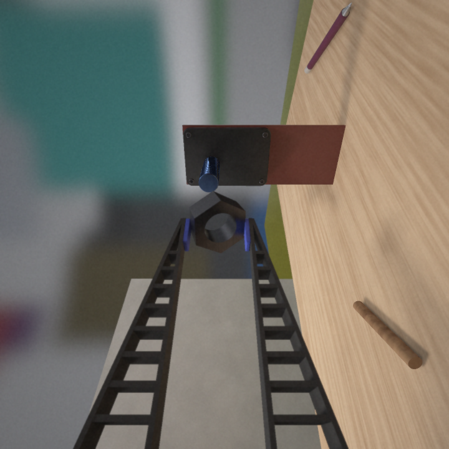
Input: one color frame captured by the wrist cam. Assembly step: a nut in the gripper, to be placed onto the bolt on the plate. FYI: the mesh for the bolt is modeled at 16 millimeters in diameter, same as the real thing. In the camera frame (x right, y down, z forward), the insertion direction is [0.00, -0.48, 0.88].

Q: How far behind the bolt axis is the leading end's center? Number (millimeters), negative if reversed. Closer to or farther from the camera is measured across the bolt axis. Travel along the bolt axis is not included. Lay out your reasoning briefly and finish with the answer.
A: Leading end at (213, 216), bolt at (208, 183)
Gap along the axis ≈ 64.8 mm
Pushed straight on, it lands at (217, 178)
Its miss has a component of 5.7 px toward the viewer
Scale that way ≈ 1.25 px/mm
Offset = 5.7 / 1.25 = 4.6 mm
Answer: -4.6
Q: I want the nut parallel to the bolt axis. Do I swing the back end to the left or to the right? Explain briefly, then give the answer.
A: Leading end at (213, 216)
10 mm back along its center line: (218, 225)
If it were straight, that would be at (212, 225)
The difference has a component of 5.9 px to the right
At about 1.99 px/mm, that's 5.9 / 1.99 = 3.0 mm
Its back end leans asin(3.0 / 10) = 17° that way, so its leading end points to the left
Answer: left
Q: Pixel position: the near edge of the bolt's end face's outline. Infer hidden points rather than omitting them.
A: (209, 174)
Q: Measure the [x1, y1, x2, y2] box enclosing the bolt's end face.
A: [199, 174, 217, 192]
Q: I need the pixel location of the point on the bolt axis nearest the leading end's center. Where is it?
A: (201, 222)
